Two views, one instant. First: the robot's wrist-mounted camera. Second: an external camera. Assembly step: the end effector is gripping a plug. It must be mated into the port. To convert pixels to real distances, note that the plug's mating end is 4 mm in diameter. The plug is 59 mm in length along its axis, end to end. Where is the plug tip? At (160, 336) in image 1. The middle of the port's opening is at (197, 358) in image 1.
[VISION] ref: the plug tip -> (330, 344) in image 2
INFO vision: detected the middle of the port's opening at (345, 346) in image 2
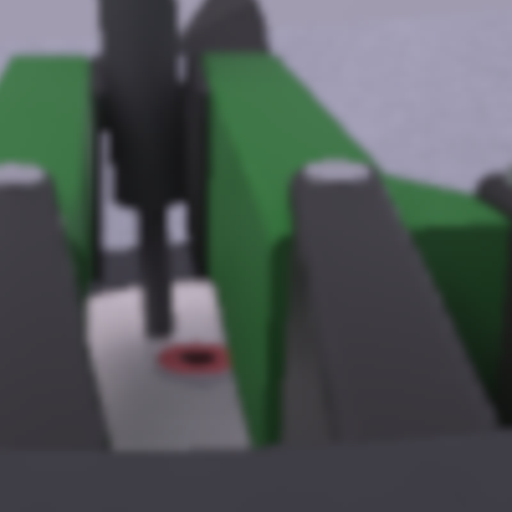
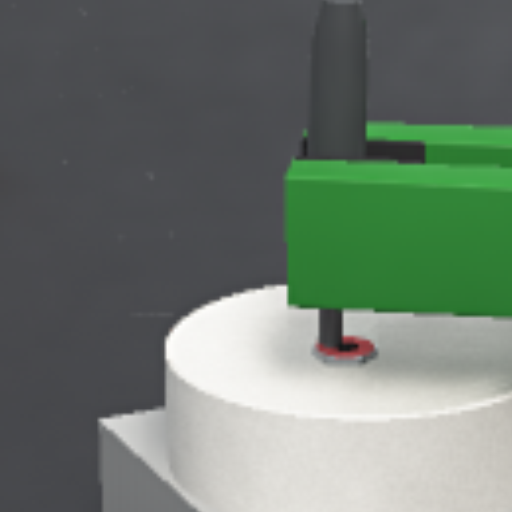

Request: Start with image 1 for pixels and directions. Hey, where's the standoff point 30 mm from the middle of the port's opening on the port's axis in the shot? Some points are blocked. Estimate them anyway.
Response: (201, 117)
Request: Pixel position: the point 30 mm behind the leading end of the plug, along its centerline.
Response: (144, 99)
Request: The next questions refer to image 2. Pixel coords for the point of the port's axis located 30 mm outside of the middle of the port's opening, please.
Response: (345, 174)
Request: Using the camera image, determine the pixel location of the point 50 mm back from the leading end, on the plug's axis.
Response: (339, 54)
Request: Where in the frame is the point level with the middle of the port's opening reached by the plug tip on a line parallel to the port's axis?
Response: (330, 355)
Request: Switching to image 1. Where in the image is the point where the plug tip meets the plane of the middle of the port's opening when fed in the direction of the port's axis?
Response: (159, 351)
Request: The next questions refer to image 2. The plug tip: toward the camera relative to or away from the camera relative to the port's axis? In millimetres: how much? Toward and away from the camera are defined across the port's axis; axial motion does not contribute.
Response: toward, 4.1 mm
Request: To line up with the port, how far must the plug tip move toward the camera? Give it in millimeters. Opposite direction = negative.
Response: -4.1
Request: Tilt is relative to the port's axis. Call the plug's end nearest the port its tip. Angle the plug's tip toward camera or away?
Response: toward
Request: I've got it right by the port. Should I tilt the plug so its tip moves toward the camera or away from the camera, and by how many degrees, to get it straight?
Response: Tip toward the camera, 4°
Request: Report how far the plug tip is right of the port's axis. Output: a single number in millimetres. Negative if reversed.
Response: -2.5
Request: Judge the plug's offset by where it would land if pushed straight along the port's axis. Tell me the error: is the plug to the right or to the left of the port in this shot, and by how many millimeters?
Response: To the left, 2.5 millimeters
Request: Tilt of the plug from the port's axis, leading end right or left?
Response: left
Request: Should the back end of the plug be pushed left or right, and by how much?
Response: Left, 2°
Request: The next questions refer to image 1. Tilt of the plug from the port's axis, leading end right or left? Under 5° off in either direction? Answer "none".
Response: none
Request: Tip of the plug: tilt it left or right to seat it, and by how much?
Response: Left by 4°
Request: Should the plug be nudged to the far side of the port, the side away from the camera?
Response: No
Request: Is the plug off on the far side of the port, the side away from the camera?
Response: Yes
